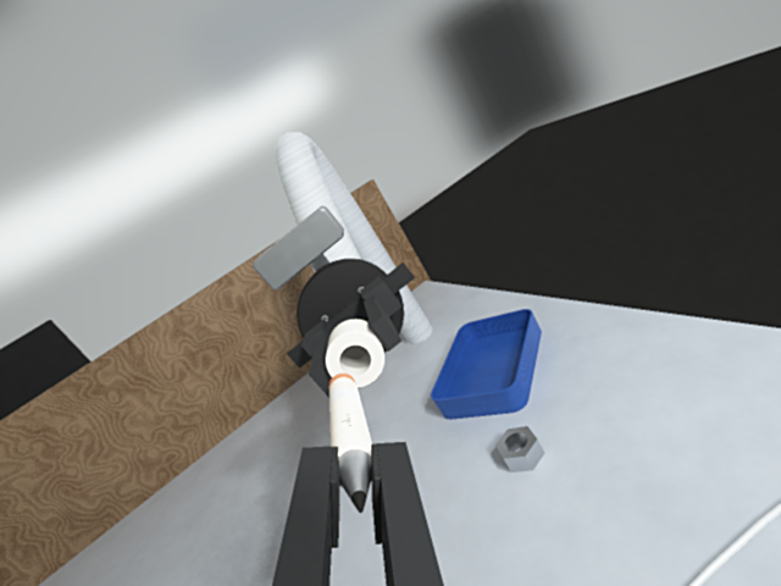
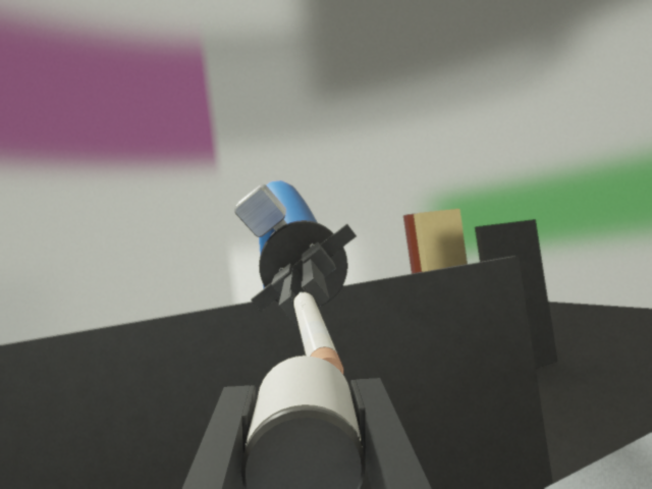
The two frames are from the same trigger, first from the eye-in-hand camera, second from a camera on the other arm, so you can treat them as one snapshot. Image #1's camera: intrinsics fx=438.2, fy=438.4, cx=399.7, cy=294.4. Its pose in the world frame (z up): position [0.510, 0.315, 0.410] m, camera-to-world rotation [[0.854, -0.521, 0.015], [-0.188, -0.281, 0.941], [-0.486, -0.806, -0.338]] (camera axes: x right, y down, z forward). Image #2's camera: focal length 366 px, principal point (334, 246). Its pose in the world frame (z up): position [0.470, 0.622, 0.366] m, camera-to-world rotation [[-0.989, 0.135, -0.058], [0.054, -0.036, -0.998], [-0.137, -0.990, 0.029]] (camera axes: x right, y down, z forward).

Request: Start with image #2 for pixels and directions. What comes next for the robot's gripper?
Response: Swing the grasped marker's rear end 6° to the right and 3° away from the viewer, pivoting on its leading end. Shift the grasped marker 8.1 mm to the left. Then slide it straight in.
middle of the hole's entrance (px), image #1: (355, 360)
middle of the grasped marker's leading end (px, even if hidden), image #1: (342, 385)
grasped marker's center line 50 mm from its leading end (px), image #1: (348, 424)
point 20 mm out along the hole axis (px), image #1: (355, 374)
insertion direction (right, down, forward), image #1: [-0.11, -0.16, 0.98]
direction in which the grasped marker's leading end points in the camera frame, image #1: [-0.17, -0.05, 0.98]
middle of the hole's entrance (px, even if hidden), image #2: (304, 399)
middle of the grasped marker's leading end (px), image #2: (327, 374)
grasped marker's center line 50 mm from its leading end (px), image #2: (311, 323)
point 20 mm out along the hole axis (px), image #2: (305, 370)
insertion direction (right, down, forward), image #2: [0.07, 0.11, -0.99]
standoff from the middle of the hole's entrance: 17.9 mm
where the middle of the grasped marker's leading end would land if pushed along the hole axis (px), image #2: (331, 400)
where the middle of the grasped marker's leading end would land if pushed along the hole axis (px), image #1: (343, 371)
